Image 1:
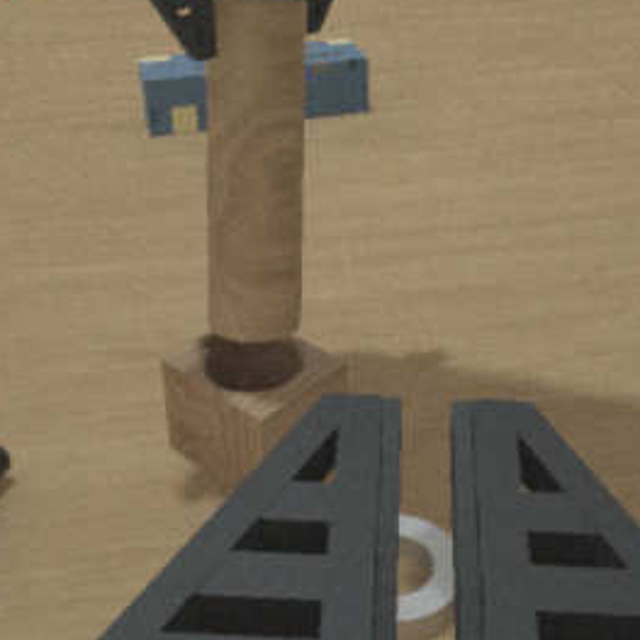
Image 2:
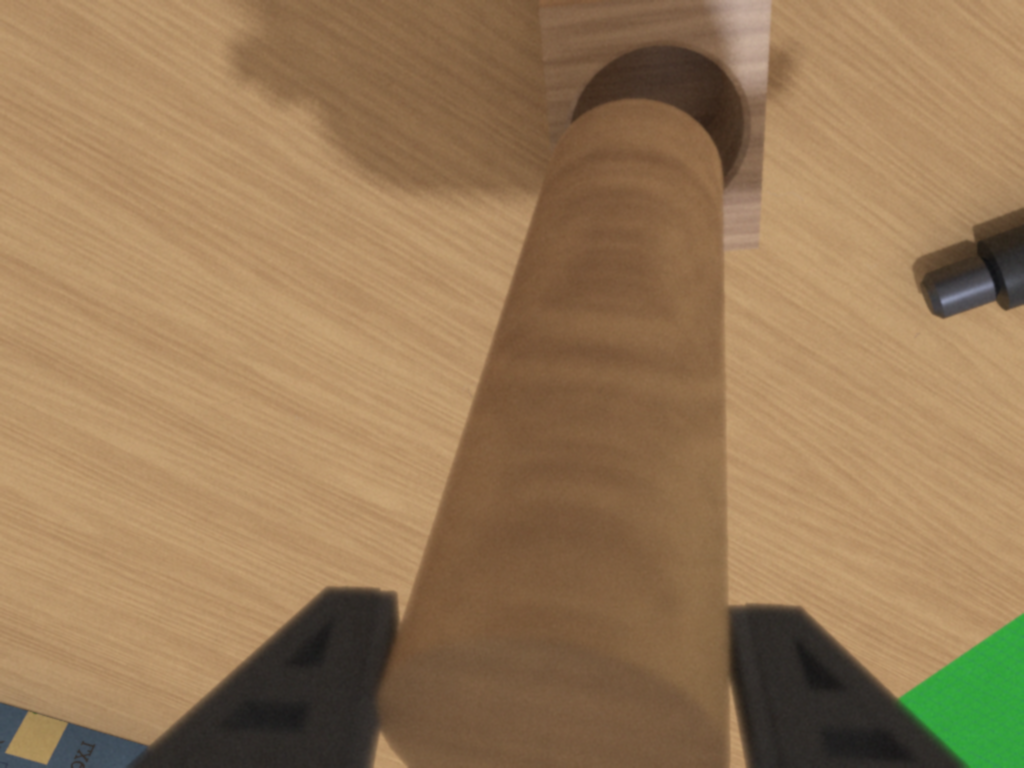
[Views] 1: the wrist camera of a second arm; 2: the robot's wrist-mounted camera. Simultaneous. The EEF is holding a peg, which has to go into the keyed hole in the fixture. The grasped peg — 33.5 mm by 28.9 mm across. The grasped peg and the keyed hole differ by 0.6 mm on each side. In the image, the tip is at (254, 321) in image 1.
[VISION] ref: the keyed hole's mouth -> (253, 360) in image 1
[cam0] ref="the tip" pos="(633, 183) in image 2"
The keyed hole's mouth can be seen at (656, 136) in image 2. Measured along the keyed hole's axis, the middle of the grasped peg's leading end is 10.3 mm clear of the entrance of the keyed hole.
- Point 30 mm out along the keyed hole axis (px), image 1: (248, 277)
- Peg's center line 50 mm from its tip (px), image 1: (255, 168)
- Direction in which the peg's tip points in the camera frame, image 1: [-0.03, 0.97, 0.26]
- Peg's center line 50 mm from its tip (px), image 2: (605, 365)
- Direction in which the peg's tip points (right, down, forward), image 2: [0.18, -0.62, 0.76]
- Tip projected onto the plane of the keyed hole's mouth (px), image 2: (629, 160)
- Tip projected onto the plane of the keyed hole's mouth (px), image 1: (256, 349)

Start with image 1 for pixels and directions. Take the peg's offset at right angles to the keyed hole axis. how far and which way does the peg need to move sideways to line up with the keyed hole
1.1 mm left

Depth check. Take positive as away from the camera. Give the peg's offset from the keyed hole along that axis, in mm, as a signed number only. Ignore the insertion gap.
+6.1

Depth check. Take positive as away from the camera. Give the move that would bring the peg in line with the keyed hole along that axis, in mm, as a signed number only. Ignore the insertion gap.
-6.1

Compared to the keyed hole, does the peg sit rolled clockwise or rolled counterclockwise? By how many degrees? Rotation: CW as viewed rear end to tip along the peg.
Clockwise, 6.8 degrees

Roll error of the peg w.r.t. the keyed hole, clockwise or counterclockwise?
Clockwise

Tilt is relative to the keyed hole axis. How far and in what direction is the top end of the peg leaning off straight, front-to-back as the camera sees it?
8.4° away from the camera

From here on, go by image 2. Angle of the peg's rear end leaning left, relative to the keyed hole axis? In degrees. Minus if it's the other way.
+8.7

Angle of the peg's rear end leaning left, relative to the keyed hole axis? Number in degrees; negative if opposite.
+8.7
